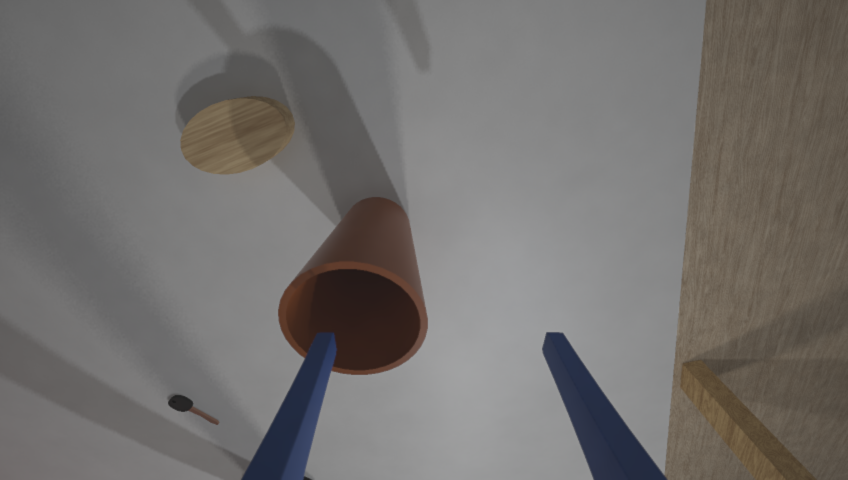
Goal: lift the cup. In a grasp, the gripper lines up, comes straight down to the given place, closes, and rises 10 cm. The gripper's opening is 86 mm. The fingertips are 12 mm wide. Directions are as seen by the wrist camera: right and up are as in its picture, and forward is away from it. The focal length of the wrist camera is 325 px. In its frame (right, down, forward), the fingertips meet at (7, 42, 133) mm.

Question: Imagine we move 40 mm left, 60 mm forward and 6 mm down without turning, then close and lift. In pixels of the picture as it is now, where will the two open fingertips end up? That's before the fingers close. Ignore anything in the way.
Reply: (295, 320) and (440, 319)

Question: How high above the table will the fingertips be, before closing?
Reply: 67 mm

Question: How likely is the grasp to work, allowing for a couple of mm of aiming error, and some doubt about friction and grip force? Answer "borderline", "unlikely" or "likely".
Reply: unlikely
